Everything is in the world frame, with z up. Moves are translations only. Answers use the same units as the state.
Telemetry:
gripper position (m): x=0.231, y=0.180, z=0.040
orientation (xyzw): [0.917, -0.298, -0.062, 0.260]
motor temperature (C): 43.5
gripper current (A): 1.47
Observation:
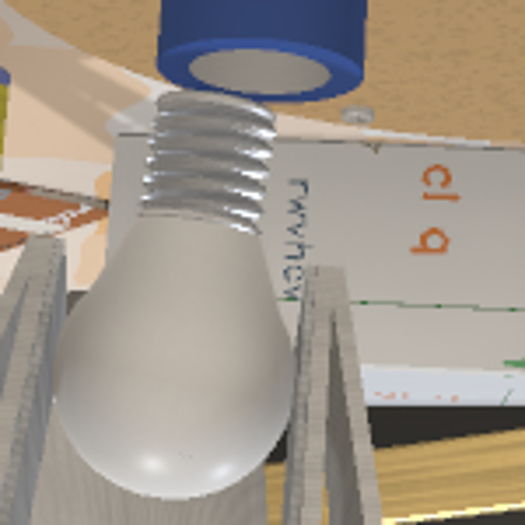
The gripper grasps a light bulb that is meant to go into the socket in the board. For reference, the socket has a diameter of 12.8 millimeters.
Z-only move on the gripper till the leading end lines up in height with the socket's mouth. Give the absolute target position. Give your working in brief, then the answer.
Now at x=0.231, y=0.180, z=0.040
Move by x=0.000, y=0.000, z=-0.001
x: 0.231 + 0.000 = 0.231
y: 0.180 + 0.000 = 0.180
z: 0.040 - 0.001 = 0.039
Answer: x=0.231, y=0.180, z=0.039
